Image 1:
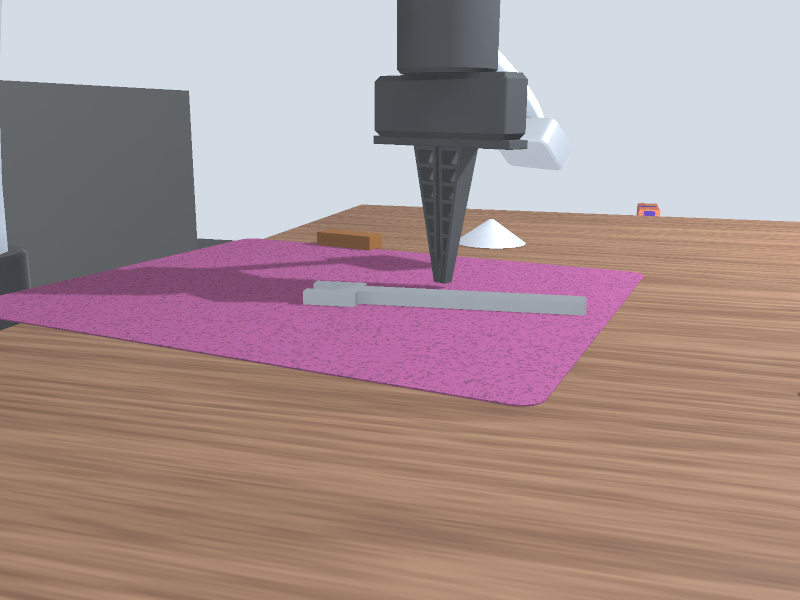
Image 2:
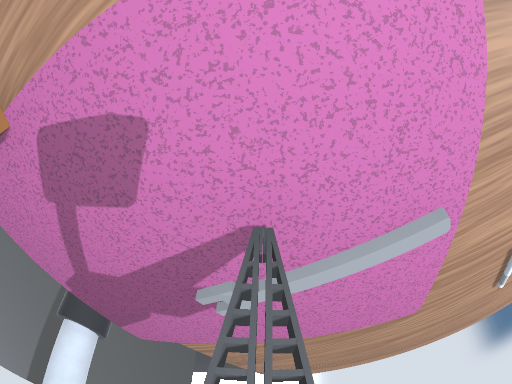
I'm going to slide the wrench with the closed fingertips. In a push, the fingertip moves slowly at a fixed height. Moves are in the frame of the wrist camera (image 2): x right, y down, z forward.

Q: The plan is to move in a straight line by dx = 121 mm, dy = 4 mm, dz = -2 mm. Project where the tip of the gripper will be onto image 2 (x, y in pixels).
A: (446, 230)

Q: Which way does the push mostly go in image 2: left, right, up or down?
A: right

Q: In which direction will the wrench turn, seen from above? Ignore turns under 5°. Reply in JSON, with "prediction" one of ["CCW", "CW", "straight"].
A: {"prediction": "CW"}

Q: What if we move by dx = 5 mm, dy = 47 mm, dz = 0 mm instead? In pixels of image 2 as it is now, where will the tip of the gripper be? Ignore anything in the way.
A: (272, 311)
